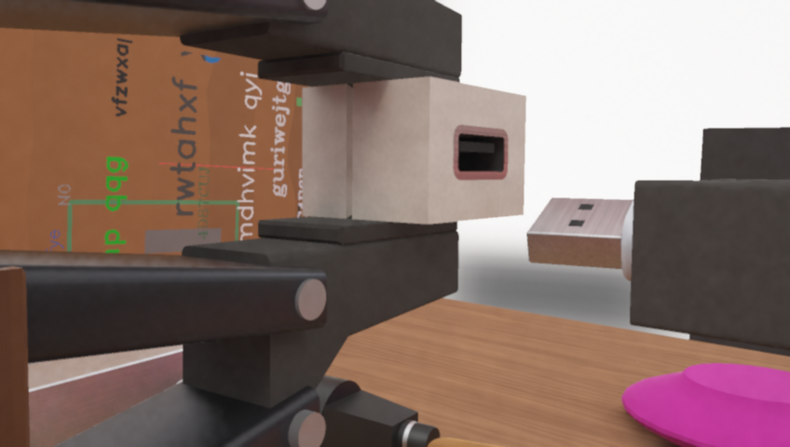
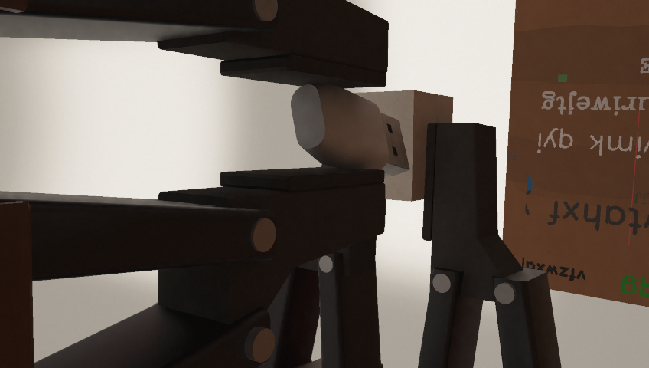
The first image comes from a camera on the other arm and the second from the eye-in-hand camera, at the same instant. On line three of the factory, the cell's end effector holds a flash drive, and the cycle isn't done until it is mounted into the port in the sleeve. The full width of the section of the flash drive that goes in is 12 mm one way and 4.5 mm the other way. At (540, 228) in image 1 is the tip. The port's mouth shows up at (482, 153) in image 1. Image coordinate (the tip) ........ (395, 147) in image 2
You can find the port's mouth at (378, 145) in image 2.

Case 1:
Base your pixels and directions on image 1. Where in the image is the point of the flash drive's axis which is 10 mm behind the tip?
(616, 232)

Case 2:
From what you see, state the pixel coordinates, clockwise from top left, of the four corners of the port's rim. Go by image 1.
(458, 132), (504, 137), (503, 172), (457, 171)

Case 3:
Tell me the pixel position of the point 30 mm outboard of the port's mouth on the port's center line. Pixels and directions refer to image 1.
(703, 152)

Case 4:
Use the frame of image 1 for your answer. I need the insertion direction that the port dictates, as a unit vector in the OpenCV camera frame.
[-0.79, -0.05, 0.61]

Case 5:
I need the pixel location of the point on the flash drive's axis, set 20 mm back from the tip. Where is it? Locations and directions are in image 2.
(347, 130)

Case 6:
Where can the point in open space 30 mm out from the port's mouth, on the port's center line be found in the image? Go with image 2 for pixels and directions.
(303, 145)

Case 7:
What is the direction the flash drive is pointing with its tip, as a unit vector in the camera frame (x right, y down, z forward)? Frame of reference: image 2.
[0.57, 0.13, 0.81]

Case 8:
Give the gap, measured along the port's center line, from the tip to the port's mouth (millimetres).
9.5

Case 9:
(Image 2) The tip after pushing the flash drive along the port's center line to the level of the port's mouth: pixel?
(415, 147)

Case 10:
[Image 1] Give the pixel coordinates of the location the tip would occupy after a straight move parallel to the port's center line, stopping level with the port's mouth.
(479, 224)

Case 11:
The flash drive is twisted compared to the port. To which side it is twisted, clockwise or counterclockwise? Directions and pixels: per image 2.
Counterclockwise

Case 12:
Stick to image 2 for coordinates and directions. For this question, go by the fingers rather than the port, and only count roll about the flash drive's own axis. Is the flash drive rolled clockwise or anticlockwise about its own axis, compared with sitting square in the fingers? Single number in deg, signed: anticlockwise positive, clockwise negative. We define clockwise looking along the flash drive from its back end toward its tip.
21

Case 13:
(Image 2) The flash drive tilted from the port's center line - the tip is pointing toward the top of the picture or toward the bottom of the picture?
down

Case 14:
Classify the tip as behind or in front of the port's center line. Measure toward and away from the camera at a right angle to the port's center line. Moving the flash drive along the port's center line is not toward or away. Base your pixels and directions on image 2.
in front

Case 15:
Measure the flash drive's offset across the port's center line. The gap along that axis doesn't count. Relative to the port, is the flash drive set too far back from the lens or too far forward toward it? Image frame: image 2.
Too far forward toward the lens, 10.2 mm.

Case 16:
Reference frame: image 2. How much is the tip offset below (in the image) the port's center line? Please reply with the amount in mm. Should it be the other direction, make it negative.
0.5

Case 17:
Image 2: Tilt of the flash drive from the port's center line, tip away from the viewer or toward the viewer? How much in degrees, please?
0 degrees

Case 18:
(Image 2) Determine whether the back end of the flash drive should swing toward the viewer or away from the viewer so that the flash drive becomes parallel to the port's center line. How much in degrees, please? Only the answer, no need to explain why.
0 degrees

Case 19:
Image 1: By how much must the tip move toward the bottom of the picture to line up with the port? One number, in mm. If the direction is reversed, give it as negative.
-10.2
